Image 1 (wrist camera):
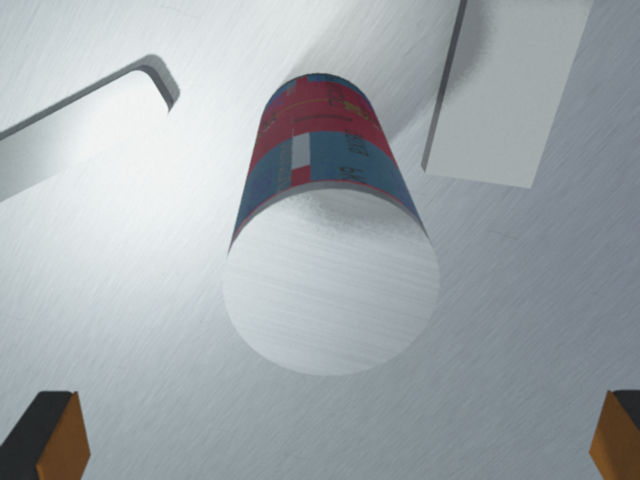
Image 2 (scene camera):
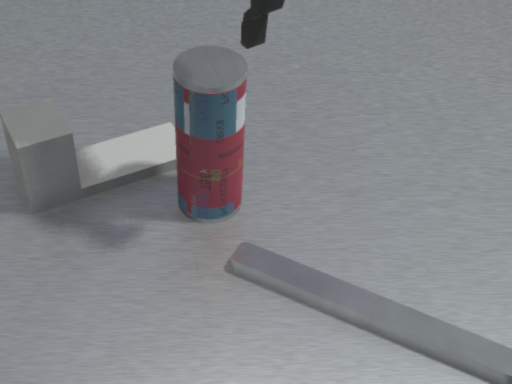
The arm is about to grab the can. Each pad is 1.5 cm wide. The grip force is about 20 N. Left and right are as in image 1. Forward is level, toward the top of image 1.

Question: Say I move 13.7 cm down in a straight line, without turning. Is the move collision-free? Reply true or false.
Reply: false
